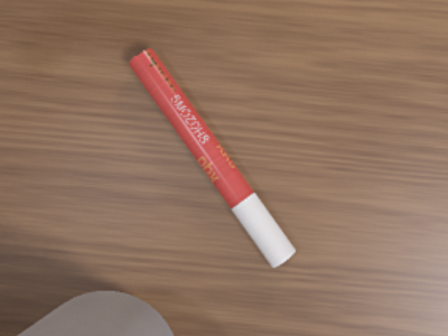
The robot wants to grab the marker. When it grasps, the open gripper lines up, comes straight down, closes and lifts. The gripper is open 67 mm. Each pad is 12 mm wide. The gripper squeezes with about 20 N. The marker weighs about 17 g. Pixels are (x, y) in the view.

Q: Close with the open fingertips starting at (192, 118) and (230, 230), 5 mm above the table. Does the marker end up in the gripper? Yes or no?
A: No
